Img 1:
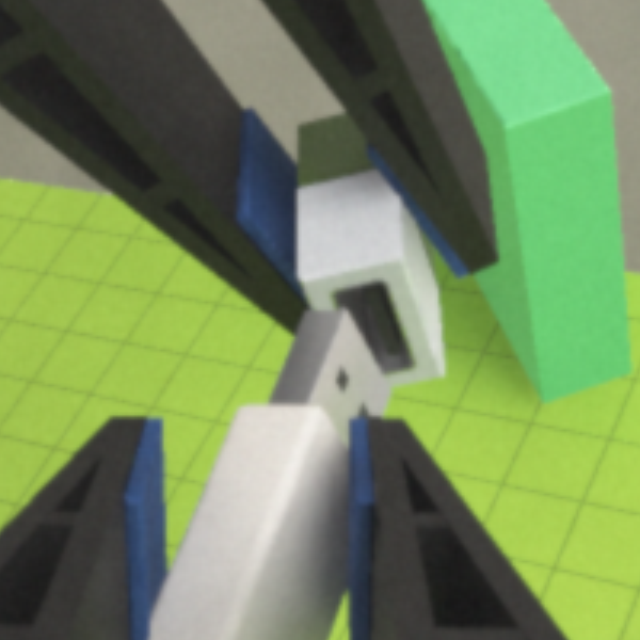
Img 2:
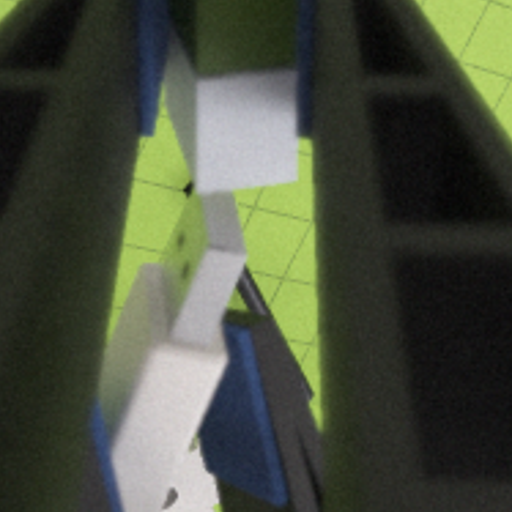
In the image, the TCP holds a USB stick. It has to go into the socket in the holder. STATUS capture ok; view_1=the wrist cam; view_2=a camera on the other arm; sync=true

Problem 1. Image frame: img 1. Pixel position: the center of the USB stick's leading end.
(349, 350)
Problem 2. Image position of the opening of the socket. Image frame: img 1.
(374, 330)
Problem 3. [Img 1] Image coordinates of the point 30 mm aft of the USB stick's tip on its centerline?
(244, 622)
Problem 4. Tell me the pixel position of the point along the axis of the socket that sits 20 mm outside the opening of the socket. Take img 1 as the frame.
(382, 490)
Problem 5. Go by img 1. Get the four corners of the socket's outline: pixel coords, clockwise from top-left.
(331, 292), (383, 280), (415, 367), (365, 377)
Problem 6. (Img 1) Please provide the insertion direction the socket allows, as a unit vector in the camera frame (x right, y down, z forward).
[0.01, -0.78, 0.63]
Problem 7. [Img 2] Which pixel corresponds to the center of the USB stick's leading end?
(221, 216)
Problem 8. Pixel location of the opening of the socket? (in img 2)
(227, 143)
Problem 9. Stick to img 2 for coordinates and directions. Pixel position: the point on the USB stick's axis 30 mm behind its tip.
(129, 435)
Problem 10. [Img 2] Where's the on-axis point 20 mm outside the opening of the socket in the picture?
(225, 296)
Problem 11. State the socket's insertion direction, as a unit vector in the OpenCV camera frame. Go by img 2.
[0.02, -0.91, -0.41]
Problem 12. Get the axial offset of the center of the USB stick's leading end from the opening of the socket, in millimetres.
6.1 mm
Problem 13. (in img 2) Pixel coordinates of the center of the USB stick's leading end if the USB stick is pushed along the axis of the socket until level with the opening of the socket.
(222, 166)
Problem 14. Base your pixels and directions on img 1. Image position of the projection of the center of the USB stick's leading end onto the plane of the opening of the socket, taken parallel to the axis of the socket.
(348, 304)
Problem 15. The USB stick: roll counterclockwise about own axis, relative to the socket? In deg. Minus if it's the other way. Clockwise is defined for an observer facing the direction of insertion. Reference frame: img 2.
6
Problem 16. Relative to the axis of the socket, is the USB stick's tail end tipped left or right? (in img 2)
Left
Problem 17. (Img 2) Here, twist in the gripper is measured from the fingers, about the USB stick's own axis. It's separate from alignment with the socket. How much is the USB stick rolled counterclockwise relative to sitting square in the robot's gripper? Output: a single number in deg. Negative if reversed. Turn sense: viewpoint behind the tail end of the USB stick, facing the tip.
24
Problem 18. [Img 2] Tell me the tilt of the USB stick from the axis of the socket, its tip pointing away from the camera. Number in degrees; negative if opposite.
4
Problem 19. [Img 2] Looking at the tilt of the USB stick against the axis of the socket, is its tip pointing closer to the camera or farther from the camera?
Farther
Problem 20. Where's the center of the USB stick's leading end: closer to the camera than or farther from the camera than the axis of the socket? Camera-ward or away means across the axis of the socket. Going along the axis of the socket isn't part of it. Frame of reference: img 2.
Closer
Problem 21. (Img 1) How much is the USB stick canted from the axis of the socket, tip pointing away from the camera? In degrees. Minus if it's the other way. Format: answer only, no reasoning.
-6
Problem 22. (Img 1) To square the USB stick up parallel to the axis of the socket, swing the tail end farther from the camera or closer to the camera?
Closer
